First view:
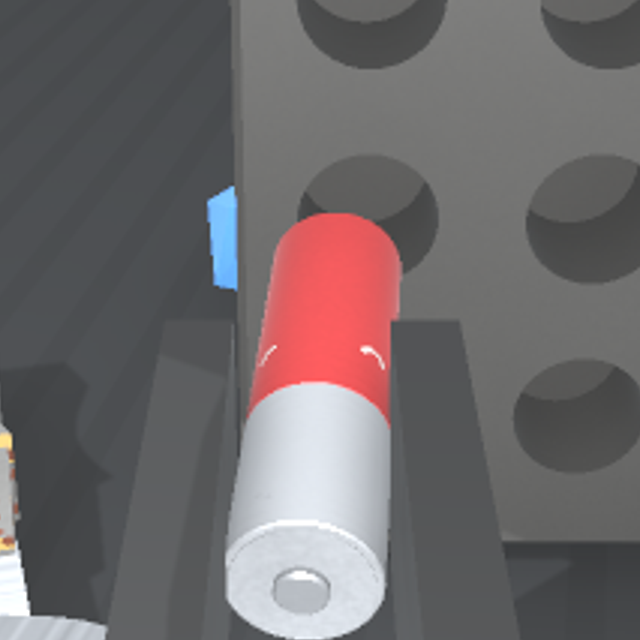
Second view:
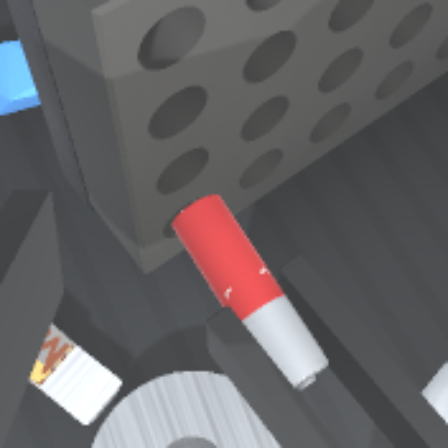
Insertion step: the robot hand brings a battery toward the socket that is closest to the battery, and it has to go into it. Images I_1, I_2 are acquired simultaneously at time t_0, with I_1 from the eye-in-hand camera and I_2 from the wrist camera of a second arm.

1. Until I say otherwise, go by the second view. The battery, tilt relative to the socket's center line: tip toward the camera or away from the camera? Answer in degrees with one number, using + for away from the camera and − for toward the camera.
-7
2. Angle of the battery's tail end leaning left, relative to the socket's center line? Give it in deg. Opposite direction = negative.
6
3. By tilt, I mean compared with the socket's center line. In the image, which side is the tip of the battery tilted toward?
Right
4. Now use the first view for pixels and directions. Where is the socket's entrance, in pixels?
(368, 220)
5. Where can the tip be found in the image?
(337, 264)
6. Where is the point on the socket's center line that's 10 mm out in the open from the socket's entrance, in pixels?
(370, 256)
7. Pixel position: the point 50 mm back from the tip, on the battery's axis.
(302, 585)
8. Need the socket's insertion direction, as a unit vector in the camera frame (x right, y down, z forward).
[0.00, -0.44, 0.90]
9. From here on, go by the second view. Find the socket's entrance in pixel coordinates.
(183, 171)
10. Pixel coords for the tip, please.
(195, 209)
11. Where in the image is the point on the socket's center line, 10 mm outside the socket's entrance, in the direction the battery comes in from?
(205, 198)
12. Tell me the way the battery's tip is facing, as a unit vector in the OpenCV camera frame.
[-0.55, -0.79, 0.26]
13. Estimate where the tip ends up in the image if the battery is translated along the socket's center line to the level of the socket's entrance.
(171, 180)
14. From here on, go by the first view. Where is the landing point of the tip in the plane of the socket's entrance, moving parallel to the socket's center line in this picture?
(336, 226)
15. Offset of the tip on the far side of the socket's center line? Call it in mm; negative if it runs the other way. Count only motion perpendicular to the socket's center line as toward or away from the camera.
0.5
